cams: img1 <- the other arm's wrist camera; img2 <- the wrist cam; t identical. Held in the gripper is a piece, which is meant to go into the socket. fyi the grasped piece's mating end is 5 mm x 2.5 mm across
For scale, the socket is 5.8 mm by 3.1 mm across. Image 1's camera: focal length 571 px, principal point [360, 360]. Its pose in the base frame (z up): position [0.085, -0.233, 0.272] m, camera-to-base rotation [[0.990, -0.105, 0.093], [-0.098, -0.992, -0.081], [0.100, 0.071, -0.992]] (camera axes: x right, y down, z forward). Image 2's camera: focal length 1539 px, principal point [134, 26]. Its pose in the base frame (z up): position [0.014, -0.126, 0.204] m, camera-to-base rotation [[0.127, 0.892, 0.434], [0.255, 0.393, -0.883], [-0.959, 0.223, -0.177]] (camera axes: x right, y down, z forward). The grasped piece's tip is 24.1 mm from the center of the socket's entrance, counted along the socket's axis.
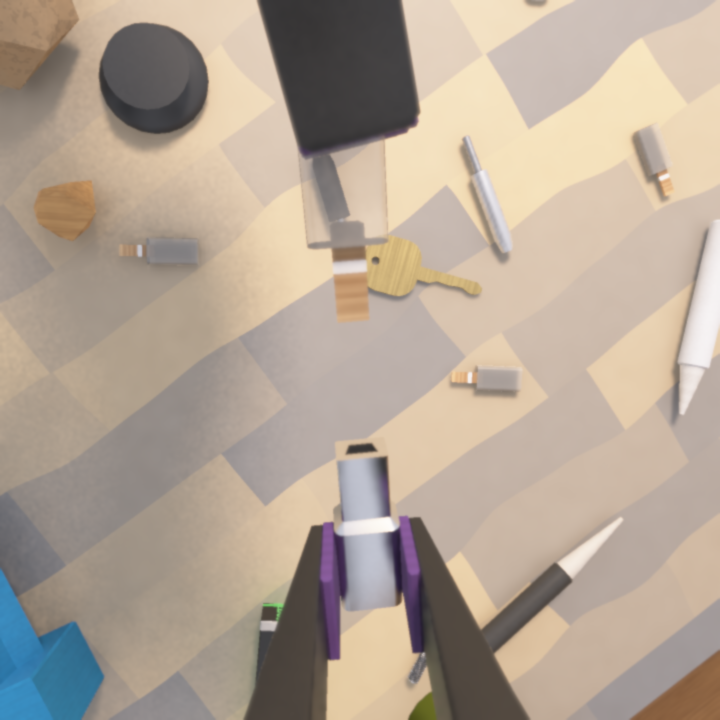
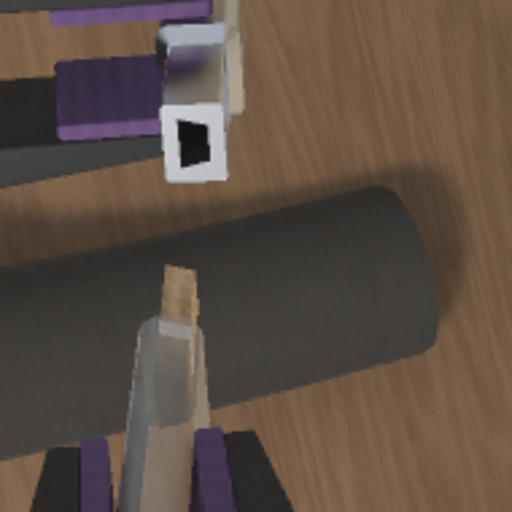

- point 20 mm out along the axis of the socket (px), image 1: [353, 343]
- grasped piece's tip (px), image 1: [352, 319]
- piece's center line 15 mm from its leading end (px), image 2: [172, 402]
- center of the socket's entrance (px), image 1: [360, 448]
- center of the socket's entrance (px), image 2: [194, 143]
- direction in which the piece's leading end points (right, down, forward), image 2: [0.08, -0.44, 0.89]
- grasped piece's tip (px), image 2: [182, 287]
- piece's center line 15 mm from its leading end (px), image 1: [346, 223]
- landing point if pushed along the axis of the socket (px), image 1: [361, 448]
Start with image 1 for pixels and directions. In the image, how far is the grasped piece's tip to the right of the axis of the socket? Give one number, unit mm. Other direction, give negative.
0.1
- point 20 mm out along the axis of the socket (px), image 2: [184, 258]
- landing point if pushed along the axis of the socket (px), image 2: [194, 144]
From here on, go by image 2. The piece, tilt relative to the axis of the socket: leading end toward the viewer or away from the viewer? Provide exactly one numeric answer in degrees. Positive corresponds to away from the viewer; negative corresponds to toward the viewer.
0
